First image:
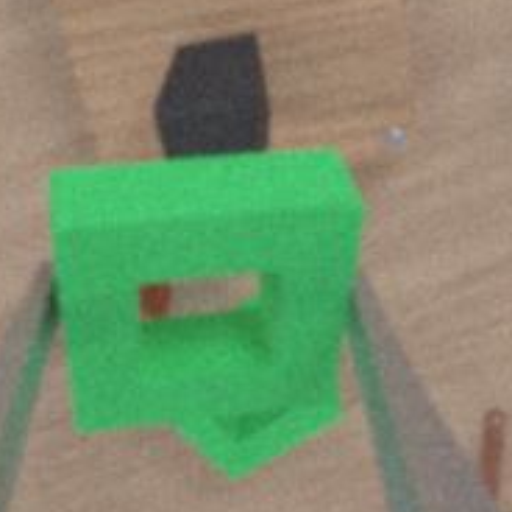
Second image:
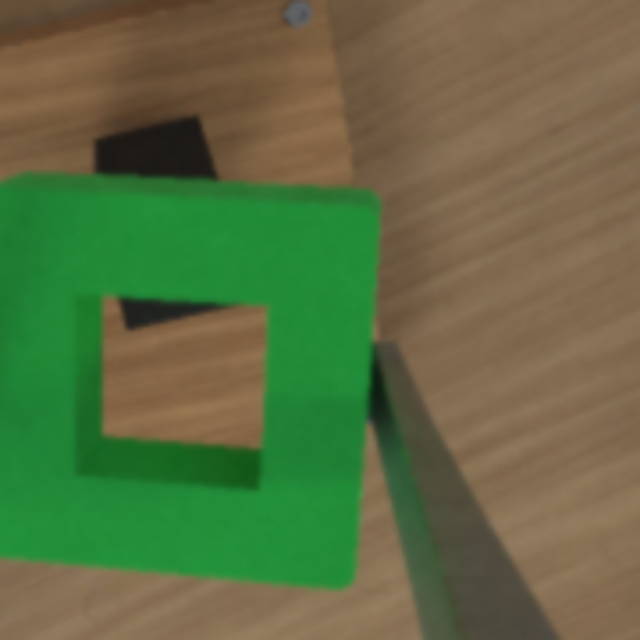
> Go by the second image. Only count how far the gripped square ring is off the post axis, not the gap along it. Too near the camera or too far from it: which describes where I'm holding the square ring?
Too near the camera.
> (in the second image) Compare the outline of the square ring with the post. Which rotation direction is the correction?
Counterclockwise
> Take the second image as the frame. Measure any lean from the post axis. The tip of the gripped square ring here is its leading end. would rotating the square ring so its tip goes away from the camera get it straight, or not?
no
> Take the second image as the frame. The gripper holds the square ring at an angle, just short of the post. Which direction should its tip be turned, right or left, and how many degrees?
Left, 12.2 degrees
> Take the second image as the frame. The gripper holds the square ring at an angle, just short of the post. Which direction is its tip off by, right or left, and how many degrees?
Right, 12.2 degrees
